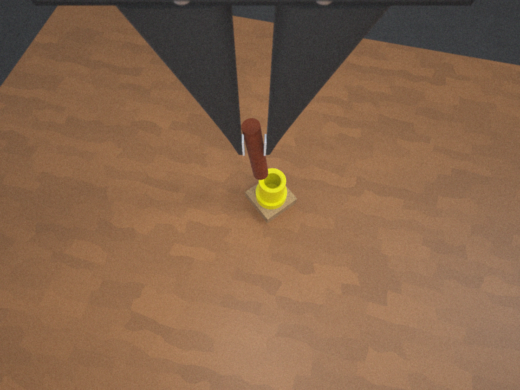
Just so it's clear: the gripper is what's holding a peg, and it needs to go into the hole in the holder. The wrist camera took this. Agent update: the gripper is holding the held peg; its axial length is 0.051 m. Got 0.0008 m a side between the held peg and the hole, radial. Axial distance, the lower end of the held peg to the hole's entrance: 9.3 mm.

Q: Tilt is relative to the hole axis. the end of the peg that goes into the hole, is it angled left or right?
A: right
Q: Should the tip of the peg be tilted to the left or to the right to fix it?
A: The tip should be tilted to the left.
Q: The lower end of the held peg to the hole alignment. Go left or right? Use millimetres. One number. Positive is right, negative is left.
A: 7.7
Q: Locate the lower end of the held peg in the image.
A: [260, 173]
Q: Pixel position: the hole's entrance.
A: [272, 180]
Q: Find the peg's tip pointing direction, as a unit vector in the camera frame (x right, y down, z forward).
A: [0.11, 0.40, 0.91]
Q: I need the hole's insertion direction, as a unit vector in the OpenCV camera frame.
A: [0.00, 0.42, 0.91]
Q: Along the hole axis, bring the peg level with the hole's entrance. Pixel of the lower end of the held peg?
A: [260, 179]
